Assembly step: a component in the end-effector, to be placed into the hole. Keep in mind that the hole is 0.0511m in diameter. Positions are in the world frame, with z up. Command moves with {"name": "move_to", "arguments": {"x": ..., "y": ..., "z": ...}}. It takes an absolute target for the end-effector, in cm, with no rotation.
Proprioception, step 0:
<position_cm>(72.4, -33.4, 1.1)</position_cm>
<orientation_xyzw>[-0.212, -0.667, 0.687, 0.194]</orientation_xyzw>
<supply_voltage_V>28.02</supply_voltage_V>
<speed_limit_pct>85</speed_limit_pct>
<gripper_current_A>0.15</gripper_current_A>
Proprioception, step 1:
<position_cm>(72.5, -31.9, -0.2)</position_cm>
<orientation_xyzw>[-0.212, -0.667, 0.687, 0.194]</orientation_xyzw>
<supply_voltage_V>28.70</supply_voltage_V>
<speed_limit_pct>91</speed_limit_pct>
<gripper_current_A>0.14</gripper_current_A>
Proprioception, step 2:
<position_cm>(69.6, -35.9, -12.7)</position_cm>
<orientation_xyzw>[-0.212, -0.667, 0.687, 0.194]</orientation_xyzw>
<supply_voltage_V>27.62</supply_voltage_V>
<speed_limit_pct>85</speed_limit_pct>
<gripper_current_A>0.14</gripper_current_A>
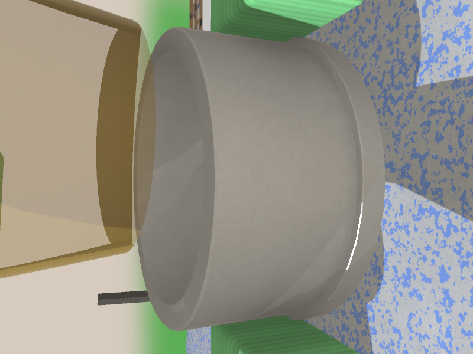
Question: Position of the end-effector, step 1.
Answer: (72.5, -31.9, -0.2)

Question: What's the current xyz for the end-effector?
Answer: (69.6, -35.9, -12.7)
